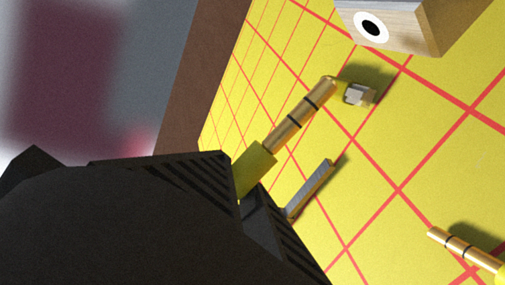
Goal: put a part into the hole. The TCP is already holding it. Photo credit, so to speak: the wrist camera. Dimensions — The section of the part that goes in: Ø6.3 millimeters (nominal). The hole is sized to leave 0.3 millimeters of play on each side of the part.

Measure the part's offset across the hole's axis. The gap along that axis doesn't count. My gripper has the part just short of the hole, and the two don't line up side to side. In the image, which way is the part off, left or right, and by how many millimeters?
Right, 2 mm

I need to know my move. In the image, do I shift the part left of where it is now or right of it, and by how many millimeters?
Left of it, 2 mm

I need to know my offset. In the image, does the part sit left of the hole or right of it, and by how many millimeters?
Right of it, 2 mm

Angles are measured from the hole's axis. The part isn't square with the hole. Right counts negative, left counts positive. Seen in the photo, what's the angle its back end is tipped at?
2°

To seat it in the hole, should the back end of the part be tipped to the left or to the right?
right

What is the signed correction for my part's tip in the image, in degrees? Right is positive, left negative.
-2°

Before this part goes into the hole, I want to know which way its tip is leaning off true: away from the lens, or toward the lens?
Toward the lens
